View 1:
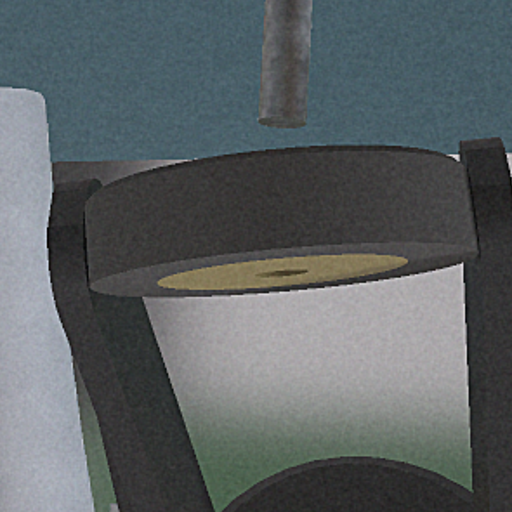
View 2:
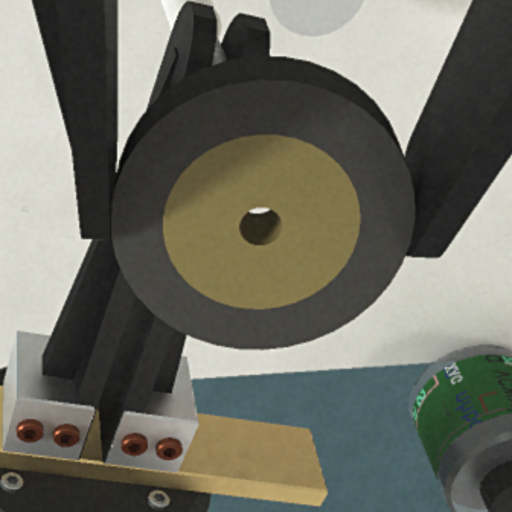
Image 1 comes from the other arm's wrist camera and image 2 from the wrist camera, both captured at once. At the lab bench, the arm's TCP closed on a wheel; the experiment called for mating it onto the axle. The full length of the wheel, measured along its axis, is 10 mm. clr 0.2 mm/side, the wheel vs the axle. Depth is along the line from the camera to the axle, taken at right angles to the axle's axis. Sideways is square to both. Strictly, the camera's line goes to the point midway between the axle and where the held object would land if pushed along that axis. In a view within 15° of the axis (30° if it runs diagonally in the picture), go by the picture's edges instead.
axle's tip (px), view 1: (282, 122)
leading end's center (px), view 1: (272, 187)
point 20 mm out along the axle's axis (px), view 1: (272, 297)
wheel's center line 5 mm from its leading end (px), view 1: (276, 231)
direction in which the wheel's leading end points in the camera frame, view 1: [-0.07, -0.96, 0.26]
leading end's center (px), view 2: (257, 195)
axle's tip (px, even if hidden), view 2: (247, 151)
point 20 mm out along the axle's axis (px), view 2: (274, 218)
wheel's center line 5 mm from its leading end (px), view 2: (259, 211)
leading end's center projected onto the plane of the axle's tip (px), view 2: (247, 168)
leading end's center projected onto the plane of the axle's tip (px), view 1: (276, 116)
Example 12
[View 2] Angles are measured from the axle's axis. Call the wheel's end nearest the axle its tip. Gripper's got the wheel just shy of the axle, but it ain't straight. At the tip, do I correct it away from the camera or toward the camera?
Toward
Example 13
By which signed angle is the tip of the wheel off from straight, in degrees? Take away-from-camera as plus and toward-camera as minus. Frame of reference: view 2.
+5.4°
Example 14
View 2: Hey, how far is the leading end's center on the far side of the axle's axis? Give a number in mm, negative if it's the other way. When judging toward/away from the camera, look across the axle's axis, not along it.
2.8
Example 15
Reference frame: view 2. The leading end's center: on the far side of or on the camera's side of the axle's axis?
far side
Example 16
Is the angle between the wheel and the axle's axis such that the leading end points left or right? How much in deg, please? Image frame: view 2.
7.3° right
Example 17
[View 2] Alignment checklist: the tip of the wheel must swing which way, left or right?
left
